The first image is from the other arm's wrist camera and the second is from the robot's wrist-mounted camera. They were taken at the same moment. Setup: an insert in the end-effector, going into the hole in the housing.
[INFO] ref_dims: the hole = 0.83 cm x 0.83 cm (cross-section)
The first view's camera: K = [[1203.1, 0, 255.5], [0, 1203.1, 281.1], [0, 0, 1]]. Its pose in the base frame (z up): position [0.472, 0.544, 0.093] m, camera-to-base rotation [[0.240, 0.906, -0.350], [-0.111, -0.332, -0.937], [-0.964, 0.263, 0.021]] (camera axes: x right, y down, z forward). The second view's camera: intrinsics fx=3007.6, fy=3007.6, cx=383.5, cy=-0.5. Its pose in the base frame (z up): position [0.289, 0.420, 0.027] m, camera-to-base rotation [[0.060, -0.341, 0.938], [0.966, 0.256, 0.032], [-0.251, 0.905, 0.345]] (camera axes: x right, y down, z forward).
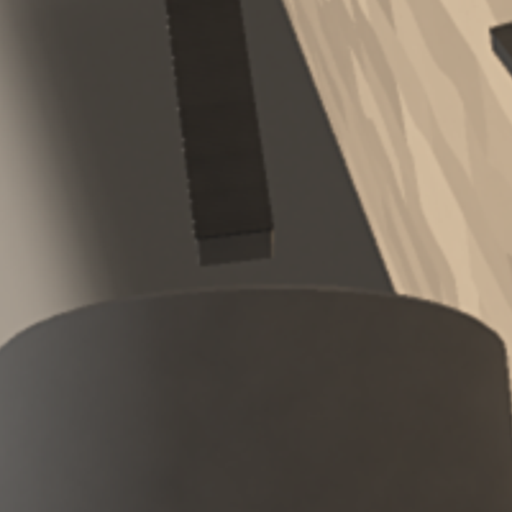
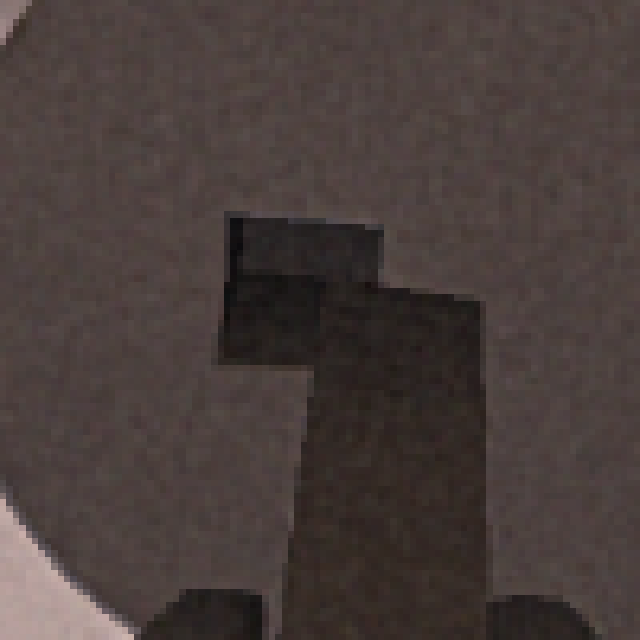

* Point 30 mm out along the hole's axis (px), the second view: (278,458)
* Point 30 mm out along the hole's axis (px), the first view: (226,120)
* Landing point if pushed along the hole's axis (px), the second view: (393,300)
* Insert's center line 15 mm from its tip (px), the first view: (217,119)
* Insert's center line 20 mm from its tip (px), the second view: (383,522)
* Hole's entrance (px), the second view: (300,296)
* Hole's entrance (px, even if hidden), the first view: (234,380)

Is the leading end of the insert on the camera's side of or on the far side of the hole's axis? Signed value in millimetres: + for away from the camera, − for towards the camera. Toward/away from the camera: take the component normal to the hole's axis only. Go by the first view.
-5.1

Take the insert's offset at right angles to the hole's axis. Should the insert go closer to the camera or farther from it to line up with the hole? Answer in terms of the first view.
Farther
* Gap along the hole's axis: 12.6 mm
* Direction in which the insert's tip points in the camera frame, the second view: [0.02, -0.24, 0.97]

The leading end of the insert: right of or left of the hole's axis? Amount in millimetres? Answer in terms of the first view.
0.5 mm right

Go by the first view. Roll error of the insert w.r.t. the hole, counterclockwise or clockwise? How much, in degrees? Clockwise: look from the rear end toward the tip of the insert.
3 degrees clockwise
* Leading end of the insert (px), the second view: (393,361)
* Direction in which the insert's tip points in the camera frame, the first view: [0.13, 0.93, -0.34]

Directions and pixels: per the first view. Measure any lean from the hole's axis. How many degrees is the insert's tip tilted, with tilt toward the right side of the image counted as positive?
6°
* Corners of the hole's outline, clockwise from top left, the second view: (230,215), (382,228), (370,376), (219,363)

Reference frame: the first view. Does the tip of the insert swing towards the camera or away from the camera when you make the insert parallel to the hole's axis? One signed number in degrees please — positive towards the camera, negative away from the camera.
0
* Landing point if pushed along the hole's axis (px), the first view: (238,367)
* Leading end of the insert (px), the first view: (235,249)

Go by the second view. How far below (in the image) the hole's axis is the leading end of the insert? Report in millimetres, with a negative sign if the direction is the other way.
0.2
